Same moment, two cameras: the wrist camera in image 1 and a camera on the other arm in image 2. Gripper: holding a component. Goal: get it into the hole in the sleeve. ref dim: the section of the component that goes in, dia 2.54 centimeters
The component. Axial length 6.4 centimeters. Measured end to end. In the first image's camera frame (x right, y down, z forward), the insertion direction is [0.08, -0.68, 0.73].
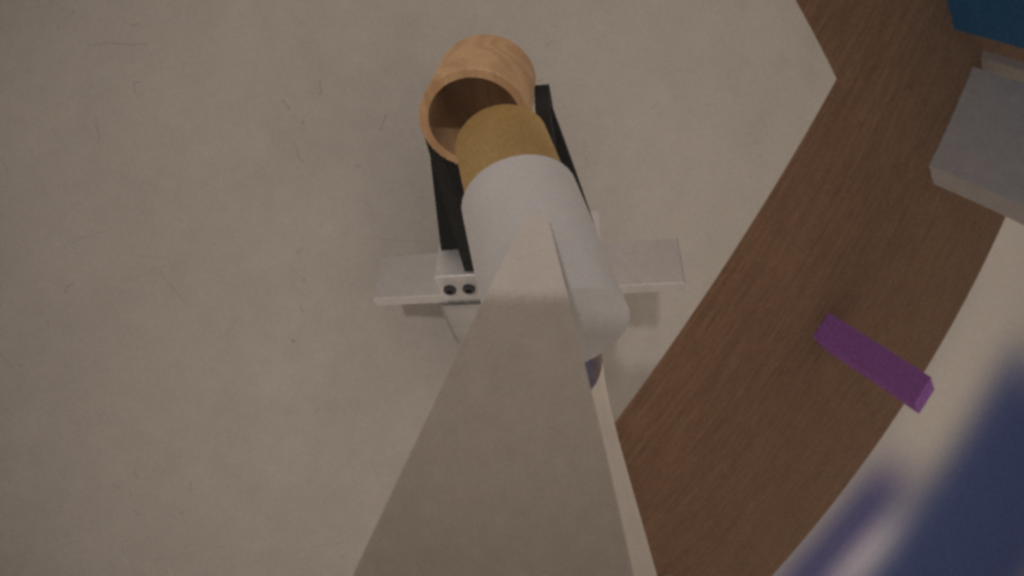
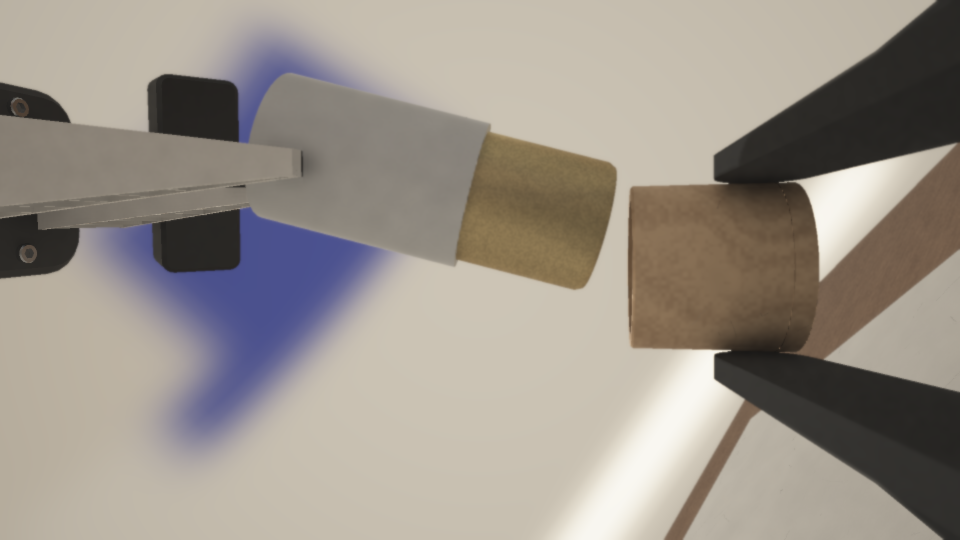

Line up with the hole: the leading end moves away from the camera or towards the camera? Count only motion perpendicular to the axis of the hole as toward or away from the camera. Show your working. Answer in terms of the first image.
The first image: leading end at (501, 141), hole at (474, 120)
The second image: leading end at (597, 228), hole at (629, 267)
Let g be the gap along the axis, d the offset away from the first image's camera, and s the offset to the right in the first image
s ≈ 8.6 mm
In the first image it looks 3.5 mm out along the axis: 0.46 g + 0.88 d - 0.05 s = 3.5
In the second image it looks 6.2 mm out along the axis: 1.0 g - 0.03 d - 0.01 s = 6.2
Solving: g = 6.3 mm, d = 1.2 mm
So: Towards

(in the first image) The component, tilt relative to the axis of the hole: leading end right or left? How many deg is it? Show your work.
Leading end at (501, 141)
20 mm back along its center line: (516, 188)
If it were straight, that would be at (493, 180)
The difference has a component of 24.2 px right
At about 4.08 px/mm, that's 24.2 / 4.08 = 5.9 mm
Its tail end leans asin(5.9 / 20) = 17° that way, so its leading end points left
So: 17 degrees left

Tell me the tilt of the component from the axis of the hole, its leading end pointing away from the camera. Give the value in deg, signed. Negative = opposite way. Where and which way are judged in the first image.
-4
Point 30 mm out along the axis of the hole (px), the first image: (457, 176)
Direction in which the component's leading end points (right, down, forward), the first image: [-0.20, -0.76, 0.61]
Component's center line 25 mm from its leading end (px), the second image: (472, 196)
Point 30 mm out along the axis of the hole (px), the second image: (481, 267)
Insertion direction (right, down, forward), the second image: [0.98, 0.00, -0.20]
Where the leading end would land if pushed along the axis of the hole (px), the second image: (630, 227)
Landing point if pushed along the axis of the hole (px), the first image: (503, 130)

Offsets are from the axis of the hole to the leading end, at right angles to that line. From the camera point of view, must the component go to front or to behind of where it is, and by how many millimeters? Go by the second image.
To behind, 4.0 mm

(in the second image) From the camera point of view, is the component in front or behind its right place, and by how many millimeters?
In front, 4.0 mm
